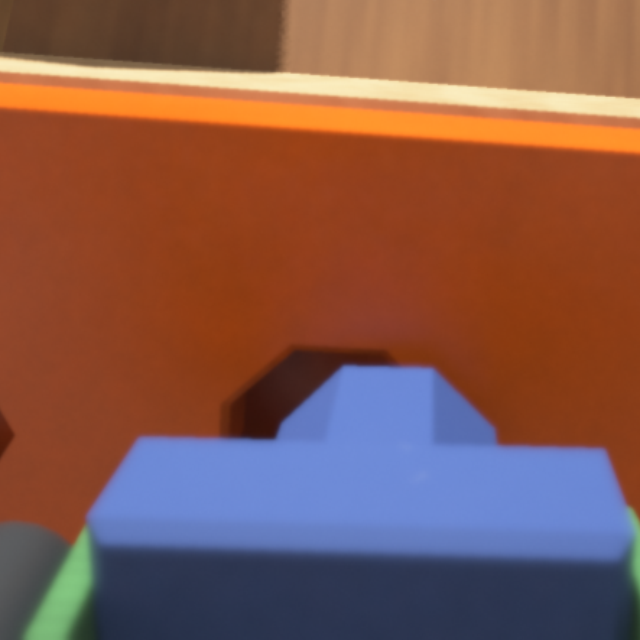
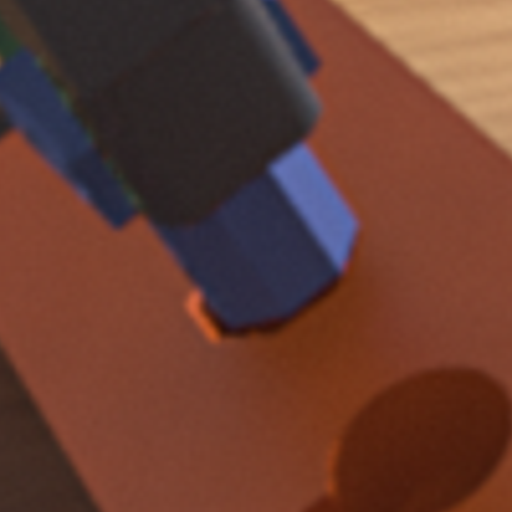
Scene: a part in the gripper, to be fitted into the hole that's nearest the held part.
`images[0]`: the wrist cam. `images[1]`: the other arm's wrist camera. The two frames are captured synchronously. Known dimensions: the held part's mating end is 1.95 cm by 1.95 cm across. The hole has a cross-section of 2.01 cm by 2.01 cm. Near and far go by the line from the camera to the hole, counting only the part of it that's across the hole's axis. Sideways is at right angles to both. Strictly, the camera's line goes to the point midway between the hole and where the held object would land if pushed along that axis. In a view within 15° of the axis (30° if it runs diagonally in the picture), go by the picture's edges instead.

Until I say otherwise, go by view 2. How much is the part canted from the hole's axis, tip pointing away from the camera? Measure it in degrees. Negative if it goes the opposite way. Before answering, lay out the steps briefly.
If it were straight, the part would be seen about 54° from end-on
It's seen about 58° from end-on
Its back end leans 58 - 54 = 4° away from the camera, so its tip points toward the camera
Answer: -4

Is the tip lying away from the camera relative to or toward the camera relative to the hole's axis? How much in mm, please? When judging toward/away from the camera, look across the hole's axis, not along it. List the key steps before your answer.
View 2: tip at [281, 264], hole at [271, 270]
View 1: tip at [387, 464], hole at [331, 454]
Let g be the gap along the axis, d the offset away from view 2's camera, and s the offset to the right in view 2
s ≈ 1.4 mm
In view 2 it looks -0.1 mm out along the axis: 0.81 g + 0.59 d = -0.1
In view 1 it looks 5.3 mm across the axis (right is positive): -1.0 d + 0.07 s = 5.3
Solving: g = 3.7 mm, d = -5.2 mm
Answer: toward, 5.2 mm

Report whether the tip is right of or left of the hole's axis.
right
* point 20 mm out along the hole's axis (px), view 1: [323, 568]
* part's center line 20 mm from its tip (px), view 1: [374, 592]
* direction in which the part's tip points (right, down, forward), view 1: [0.05, -0.21, 0.98]
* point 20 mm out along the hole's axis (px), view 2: [196, 155]
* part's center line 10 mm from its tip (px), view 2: [240, 206]
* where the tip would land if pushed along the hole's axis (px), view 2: [295, 285]
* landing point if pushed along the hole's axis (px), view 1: [386, 447]

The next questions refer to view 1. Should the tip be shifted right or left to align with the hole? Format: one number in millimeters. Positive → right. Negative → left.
-5.3

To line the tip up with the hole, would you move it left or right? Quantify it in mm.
left, 5.3 mm
